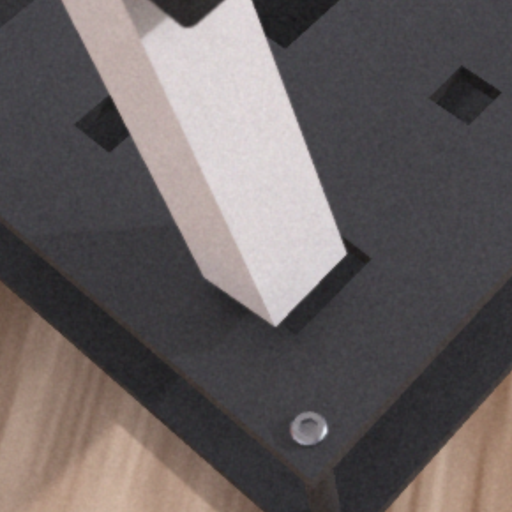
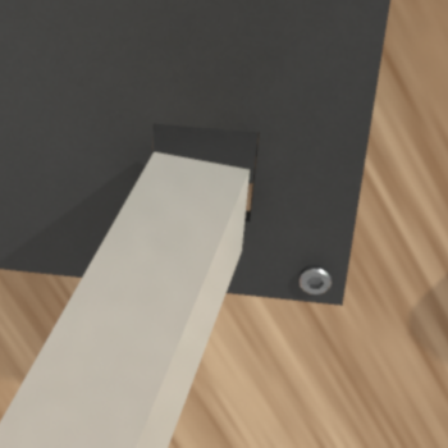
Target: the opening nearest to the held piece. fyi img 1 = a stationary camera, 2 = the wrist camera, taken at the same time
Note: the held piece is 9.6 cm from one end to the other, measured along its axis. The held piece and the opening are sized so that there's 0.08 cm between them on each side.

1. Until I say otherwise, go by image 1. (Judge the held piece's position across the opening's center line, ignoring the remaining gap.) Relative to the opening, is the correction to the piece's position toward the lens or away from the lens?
Away from the lens
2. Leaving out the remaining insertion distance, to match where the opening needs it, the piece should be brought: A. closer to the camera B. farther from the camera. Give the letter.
B
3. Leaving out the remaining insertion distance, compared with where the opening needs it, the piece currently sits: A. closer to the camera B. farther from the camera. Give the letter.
A
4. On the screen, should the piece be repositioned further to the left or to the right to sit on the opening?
It should be repositioned further to the right.
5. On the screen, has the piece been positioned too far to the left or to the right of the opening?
It has been positioned too far to the left.
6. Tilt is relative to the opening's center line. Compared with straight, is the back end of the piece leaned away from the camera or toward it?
Away from the camera
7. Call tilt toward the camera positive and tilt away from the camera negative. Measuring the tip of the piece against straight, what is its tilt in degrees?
+9°
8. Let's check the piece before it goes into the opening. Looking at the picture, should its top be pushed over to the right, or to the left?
Right
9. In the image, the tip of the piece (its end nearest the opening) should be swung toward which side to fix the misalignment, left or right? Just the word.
left
